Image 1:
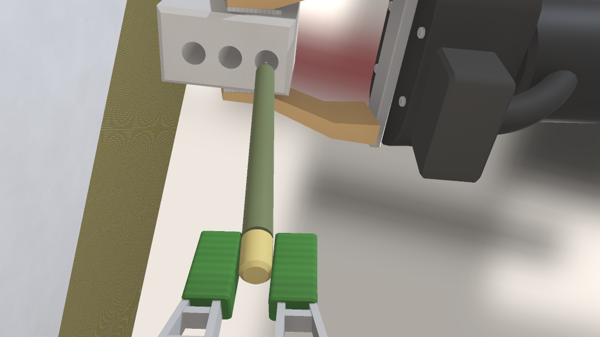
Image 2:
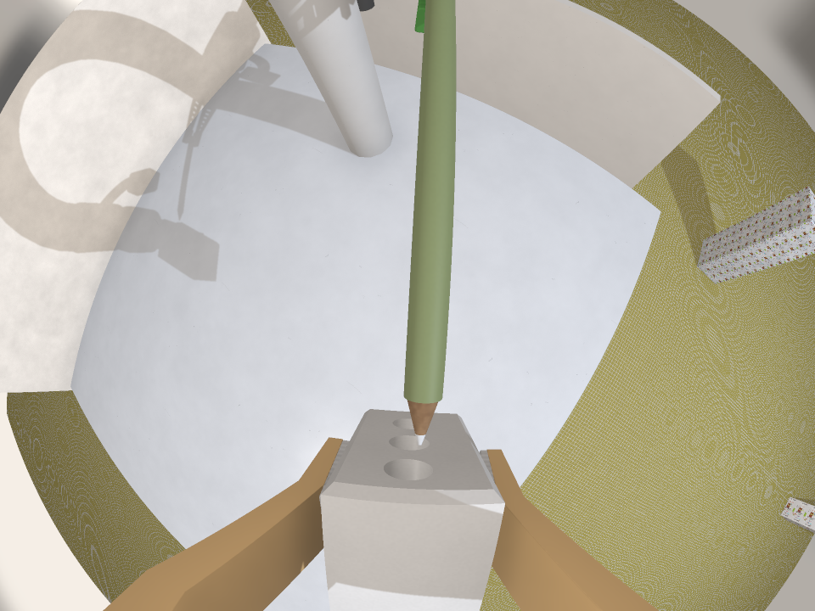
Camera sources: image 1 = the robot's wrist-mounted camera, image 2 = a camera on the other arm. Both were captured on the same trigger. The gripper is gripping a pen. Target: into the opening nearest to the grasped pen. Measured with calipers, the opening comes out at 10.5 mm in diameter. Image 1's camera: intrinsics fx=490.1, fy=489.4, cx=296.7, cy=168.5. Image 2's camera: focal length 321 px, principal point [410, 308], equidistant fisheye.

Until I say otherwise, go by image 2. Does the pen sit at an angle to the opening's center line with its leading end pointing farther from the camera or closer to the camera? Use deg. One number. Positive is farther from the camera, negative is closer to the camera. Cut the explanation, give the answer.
6
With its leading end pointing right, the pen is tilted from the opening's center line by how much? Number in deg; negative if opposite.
0
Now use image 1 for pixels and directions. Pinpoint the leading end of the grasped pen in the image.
[265, 62]
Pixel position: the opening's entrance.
[266, 61]
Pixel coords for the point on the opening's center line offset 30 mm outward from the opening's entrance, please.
[257, 91]
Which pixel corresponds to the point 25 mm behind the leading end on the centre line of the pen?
[264, 88]
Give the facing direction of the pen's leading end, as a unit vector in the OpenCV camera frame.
[-0.03, -0.57, 0.82]
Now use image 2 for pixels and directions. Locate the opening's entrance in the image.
[408, 469]
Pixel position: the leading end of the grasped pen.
[419, 444]
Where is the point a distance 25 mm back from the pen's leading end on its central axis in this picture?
[427, 324]
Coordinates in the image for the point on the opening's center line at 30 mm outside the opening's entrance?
[416, 328]
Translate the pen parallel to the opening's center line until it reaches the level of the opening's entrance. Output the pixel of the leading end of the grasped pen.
[417, 469]
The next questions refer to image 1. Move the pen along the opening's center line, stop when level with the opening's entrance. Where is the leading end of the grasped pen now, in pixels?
[267, 57]
